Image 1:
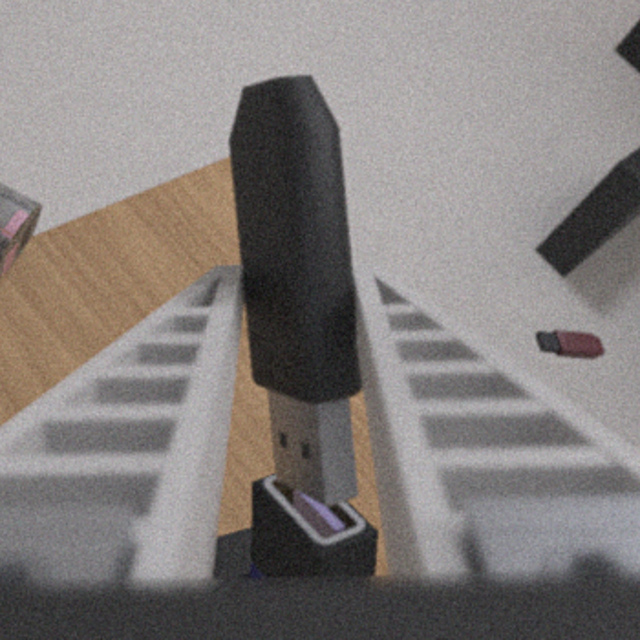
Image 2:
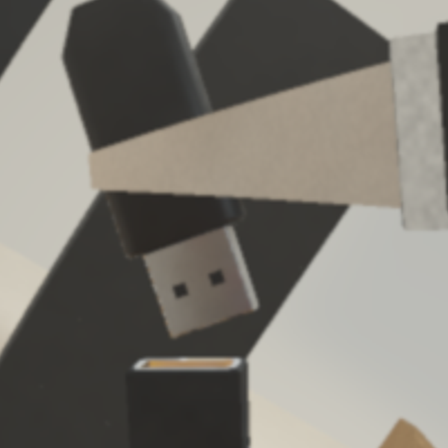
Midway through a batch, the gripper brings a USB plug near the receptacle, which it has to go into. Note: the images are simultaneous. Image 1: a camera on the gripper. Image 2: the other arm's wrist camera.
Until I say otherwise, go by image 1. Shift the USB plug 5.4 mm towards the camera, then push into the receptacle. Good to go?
No. That move goes the wrong way. Swing the USB plug's tail end 8 deg right and 16 deg towards the camera, pivoting on its tip. Twist it 2 deg counterclockwise, as seen from its tail end. Move the USB plug 5.4 mm away from the camera. Then guide it straight in.
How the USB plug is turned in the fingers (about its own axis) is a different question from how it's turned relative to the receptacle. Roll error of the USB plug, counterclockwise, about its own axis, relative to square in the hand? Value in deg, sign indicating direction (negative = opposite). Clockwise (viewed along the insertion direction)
29
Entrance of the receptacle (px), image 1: (312, 502)
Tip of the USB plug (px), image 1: (315, 488)
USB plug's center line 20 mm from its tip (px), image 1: (299, 319)
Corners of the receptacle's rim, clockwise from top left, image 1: (268, 482), (303, 469), (360, 525), (323, 540)
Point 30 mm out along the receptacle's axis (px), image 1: (321, 283)
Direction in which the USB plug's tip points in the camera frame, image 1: [0.09, 0.99, 0.04]
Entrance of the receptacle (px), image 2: (187, 363)
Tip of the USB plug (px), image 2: (215, 322)
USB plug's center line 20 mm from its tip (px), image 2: (168, 183)
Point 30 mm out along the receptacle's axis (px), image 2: (181, 148)
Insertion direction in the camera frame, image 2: [0.00, 0.96, 0.27]
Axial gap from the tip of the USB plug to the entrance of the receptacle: 6.2 mm
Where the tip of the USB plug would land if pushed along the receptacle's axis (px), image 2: (217, 367)
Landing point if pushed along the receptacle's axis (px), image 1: (313, 532)
